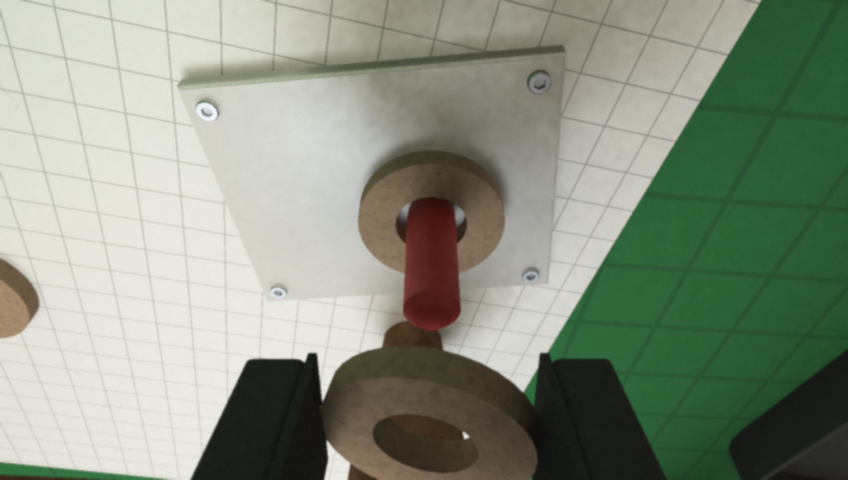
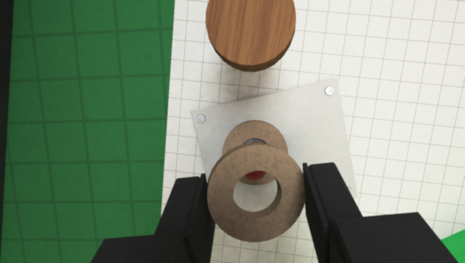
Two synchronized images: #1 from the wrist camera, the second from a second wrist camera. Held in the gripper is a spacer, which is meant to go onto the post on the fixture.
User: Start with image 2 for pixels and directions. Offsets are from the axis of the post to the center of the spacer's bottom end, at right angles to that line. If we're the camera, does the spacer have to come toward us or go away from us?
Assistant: toward us
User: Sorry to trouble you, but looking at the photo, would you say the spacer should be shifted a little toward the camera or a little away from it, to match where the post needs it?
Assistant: toward
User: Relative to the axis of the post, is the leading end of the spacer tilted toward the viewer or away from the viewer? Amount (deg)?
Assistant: away, 2°
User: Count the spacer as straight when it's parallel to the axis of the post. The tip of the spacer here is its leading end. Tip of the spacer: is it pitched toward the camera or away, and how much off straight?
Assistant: Away, 2°
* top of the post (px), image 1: x=431, y=317
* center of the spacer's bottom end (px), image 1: x=431, y=412
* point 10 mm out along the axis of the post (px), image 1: x=432, y=357
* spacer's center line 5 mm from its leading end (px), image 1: x=425, y=439
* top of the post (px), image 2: x=254, y=168
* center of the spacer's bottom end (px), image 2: x=254, y=189
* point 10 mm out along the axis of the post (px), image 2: x=254, y=174
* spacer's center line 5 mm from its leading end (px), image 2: x=257, y=193
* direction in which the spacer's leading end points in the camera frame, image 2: [-0.12, -0.12, 0.99]
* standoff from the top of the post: 23.0 mm
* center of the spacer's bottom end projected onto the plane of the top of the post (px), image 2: x=255, y=172
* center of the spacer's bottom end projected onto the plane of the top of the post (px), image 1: x=431, y=311
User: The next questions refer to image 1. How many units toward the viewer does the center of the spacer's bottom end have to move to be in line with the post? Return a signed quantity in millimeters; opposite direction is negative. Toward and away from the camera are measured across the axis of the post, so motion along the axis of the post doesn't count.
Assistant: -2.0
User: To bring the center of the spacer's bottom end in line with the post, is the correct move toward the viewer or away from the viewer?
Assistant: away
